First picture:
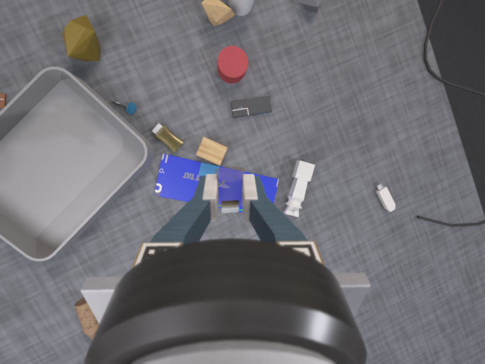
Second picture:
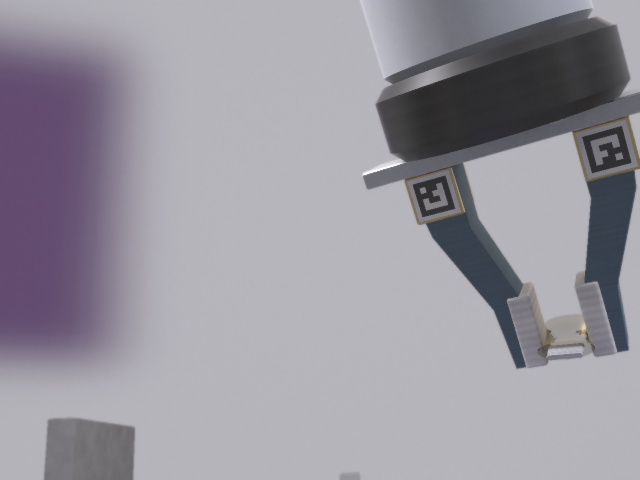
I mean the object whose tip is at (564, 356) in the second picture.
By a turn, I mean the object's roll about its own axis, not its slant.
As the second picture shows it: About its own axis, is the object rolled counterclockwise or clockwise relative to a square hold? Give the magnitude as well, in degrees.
5° clockwise

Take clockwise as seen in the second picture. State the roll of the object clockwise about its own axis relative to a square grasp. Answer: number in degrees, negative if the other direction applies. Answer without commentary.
5
